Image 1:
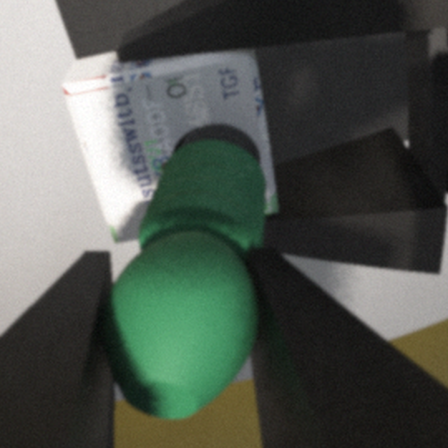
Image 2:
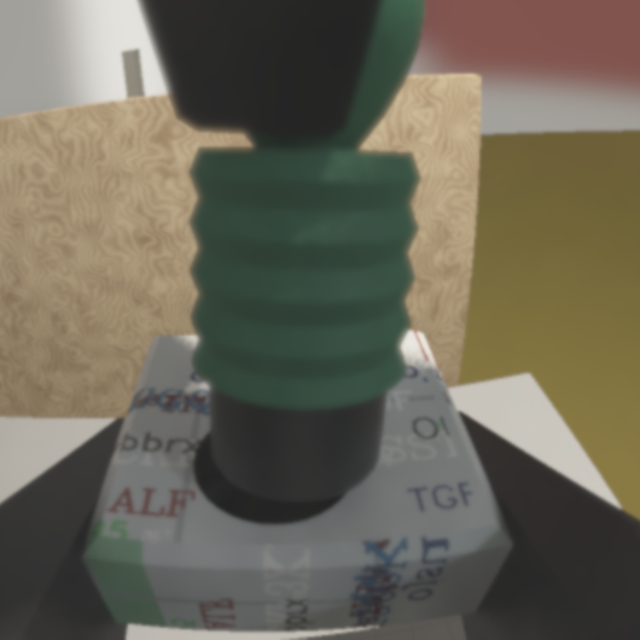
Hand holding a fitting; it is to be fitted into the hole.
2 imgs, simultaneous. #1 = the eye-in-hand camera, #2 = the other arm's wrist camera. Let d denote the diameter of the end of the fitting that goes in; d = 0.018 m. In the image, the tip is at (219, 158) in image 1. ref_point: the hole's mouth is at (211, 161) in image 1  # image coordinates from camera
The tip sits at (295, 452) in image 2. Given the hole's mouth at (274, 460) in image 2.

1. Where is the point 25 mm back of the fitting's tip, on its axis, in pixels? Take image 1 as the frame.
(203, 228)
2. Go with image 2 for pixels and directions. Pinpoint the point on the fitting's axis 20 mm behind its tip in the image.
(302, 274)
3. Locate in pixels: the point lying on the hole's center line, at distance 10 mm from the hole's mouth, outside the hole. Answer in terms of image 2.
(273, 395)
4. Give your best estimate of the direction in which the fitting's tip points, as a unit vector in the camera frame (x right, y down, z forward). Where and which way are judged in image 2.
[-0.02, 0.99, 0.15]
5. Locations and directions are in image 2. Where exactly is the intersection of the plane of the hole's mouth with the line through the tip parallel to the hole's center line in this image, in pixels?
(295, 471)
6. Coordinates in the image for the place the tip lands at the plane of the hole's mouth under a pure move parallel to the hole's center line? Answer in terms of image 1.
(218, 151)
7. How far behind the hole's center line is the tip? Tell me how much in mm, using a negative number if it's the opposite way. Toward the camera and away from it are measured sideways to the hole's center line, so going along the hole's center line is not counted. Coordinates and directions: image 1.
-2.2
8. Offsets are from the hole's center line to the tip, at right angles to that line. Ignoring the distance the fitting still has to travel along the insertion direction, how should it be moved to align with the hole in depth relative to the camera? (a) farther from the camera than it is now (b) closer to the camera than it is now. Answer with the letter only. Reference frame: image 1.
a
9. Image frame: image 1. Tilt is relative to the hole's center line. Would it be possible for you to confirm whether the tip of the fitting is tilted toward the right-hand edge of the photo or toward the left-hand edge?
It is tilted toward the right-hand edge.
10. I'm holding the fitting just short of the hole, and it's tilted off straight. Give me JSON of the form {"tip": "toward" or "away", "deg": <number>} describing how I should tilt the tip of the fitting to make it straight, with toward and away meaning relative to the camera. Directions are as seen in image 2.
{"tip": "away", "deg": 13}
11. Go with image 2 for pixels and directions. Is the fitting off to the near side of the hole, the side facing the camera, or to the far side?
near
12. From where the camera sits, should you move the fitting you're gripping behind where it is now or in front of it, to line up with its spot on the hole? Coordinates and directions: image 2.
Behind
